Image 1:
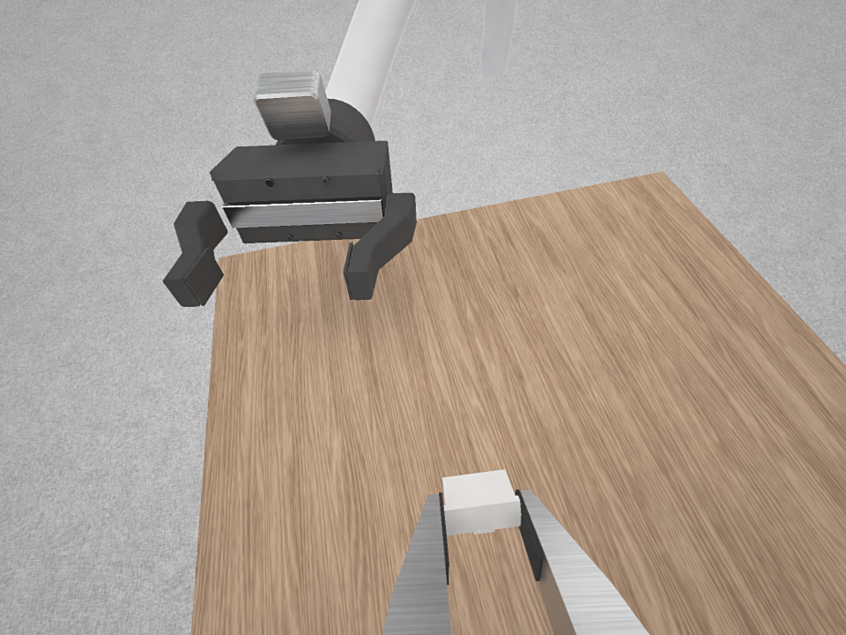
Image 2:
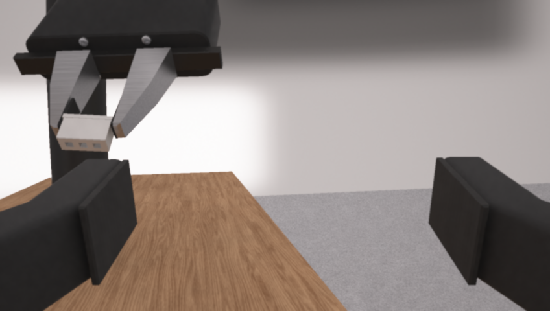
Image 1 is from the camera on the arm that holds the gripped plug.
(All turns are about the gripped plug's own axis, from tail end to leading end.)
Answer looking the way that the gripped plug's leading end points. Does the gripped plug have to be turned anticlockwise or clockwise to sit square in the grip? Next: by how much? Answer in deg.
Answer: clockwise, 6°

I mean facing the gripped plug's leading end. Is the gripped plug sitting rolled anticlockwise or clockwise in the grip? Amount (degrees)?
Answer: clockwise, 6°

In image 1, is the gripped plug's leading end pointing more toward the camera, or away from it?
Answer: away

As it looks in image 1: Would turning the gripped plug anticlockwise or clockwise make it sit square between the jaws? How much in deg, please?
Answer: clockwise, 6°
